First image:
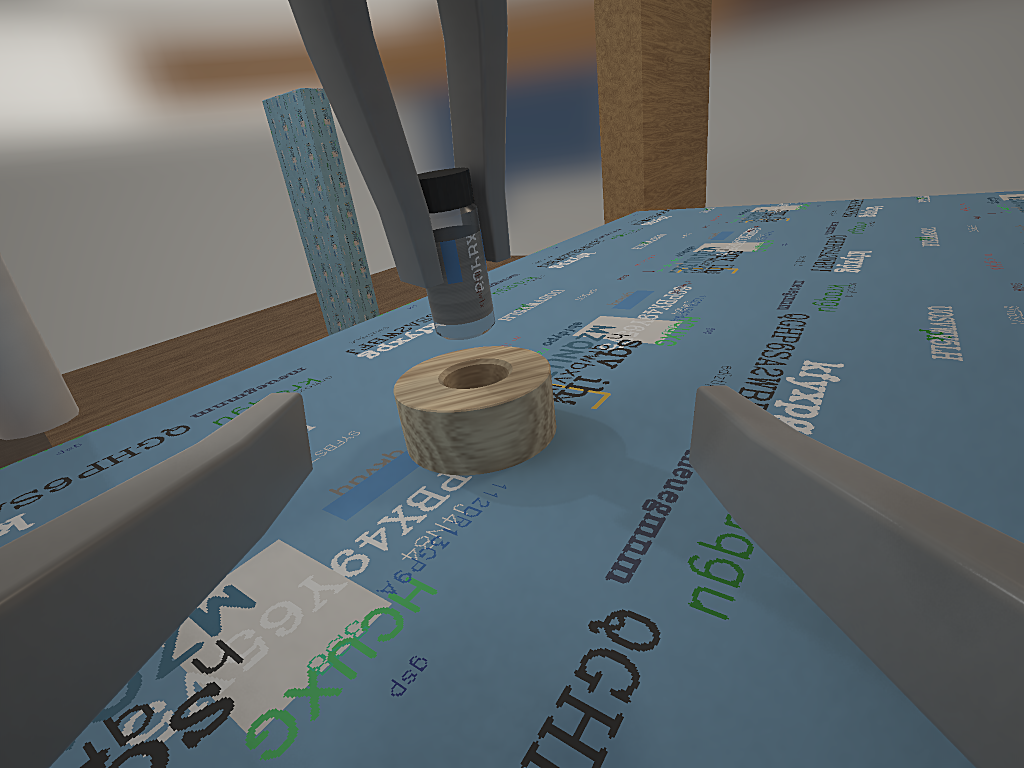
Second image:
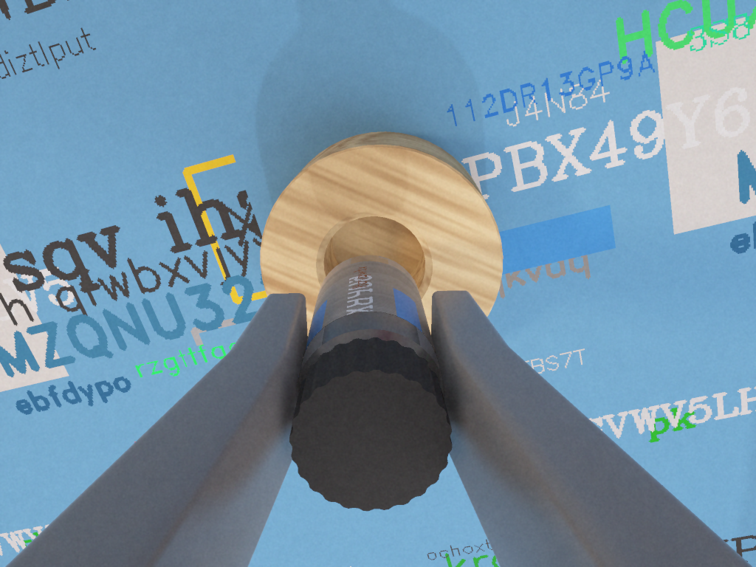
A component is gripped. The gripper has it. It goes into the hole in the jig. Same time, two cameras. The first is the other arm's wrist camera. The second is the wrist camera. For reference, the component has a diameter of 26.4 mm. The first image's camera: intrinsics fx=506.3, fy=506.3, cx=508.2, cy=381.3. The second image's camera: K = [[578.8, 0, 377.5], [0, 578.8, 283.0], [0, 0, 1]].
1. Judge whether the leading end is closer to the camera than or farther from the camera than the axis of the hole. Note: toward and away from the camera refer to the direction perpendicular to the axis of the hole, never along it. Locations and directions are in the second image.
Farther
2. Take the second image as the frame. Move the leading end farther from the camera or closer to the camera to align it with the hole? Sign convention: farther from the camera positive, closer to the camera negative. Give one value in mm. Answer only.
-2
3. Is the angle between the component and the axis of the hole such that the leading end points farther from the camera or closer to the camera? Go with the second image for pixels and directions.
Farther
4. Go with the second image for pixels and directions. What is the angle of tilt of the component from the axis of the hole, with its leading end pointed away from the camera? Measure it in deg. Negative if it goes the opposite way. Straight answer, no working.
4
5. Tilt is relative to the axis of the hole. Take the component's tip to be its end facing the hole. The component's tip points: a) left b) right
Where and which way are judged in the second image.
a
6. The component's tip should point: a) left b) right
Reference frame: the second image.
b
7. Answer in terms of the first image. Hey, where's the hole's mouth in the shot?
[475, 372]
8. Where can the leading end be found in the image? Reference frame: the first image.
[466, 329]
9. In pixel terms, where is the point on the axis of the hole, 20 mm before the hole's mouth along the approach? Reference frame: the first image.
[468, 330]
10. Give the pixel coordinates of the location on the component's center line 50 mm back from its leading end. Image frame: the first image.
[443, 211]
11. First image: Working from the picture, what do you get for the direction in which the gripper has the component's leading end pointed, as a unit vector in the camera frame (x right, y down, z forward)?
[0.14, 0.87, 0.48]
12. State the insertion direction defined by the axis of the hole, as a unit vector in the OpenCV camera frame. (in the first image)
[0.13, 0.91, 0.40]
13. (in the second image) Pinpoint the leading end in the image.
[368, 302]
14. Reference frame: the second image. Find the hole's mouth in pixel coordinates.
[374, 268]
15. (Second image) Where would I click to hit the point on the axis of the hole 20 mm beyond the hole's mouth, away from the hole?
[370, 294]
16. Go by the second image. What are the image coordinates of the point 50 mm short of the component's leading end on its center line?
[370, 398]
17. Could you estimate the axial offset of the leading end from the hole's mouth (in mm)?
20 mm
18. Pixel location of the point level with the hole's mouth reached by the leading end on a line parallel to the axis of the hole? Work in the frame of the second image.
[372, 274]
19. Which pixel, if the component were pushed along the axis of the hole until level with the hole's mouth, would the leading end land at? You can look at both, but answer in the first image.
[473, 371]
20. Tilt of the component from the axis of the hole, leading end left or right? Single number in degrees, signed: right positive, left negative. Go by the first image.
1
